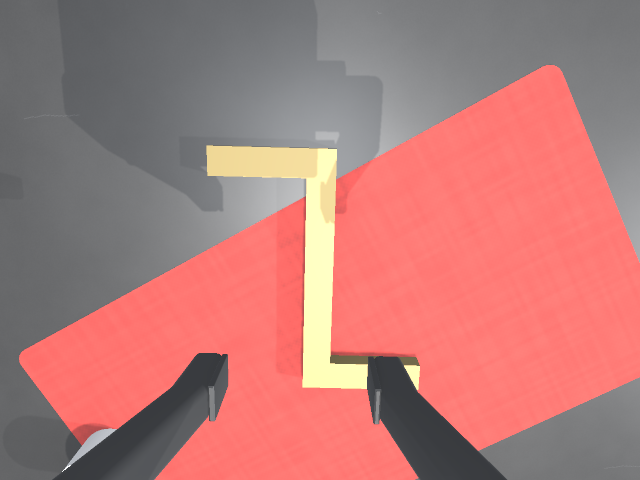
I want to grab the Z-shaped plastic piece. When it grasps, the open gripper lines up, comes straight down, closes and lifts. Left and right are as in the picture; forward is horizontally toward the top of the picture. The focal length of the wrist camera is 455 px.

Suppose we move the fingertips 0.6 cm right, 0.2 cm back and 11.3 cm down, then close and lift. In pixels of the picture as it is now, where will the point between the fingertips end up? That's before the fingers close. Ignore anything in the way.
[318, 276]

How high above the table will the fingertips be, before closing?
0.8 cm

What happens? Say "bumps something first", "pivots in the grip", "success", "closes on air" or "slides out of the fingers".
success
